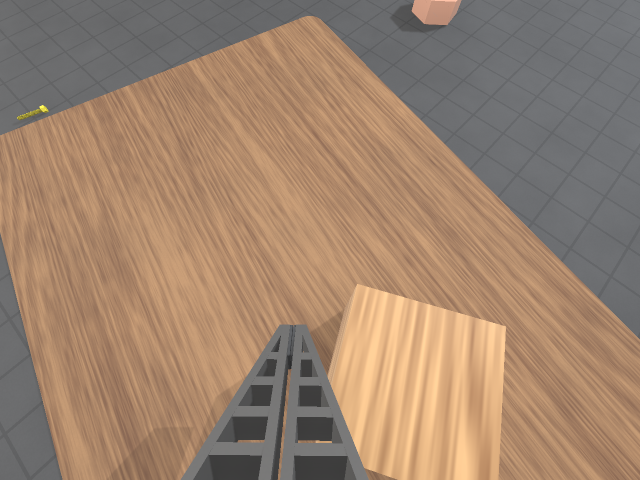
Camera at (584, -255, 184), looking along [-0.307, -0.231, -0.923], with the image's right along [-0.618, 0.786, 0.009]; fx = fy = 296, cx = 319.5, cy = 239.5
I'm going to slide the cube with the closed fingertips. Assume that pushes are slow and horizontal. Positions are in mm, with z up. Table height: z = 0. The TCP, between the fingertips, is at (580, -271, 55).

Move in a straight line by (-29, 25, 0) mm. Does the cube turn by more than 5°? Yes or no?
Yes

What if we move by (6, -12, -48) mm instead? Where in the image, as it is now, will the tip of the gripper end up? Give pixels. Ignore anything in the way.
(277, 336)
